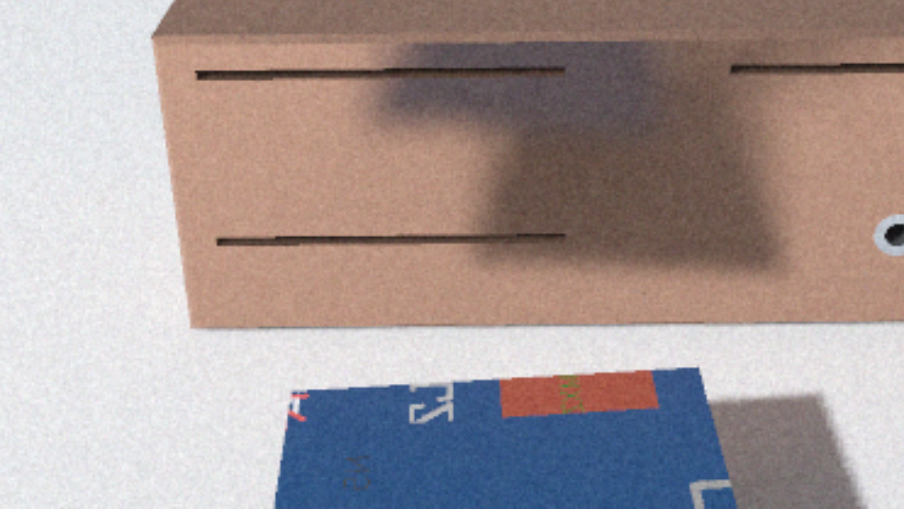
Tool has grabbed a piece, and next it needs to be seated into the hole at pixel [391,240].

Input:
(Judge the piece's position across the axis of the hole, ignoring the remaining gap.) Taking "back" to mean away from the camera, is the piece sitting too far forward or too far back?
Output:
too far forward
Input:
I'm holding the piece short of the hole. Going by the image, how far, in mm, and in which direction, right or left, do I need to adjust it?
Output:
17.5 mm, left
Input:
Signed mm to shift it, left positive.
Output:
17.5 mm
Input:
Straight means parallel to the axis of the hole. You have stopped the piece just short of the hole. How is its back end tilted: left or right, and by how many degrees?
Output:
Right, 5°
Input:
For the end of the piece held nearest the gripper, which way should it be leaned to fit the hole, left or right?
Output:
left
